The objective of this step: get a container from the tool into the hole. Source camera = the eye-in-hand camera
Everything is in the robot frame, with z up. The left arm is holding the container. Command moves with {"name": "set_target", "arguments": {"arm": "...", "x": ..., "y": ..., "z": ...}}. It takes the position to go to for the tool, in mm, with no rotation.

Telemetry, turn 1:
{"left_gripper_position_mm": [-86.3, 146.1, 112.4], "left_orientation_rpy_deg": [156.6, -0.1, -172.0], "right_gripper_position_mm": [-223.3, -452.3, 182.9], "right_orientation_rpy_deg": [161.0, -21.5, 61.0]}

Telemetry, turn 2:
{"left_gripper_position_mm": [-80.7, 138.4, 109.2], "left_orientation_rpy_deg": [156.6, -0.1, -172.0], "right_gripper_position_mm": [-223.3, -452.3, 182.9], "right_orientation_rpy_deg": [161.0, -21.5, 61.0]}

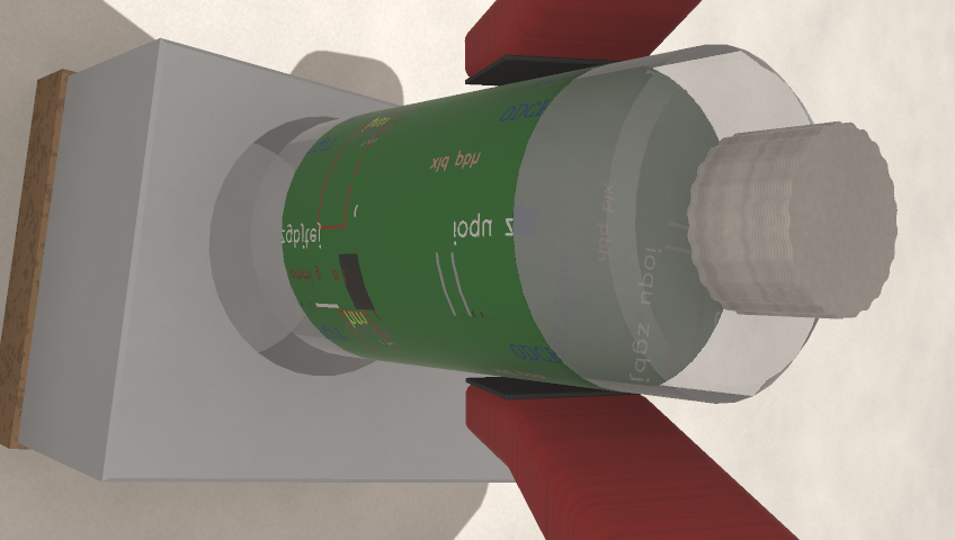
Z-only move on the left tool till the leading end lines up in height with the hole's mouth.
{"name": "set_target", "arguments": {"arm": "left", "x": -80.7, "y": 138.4, "z": 102.1}}
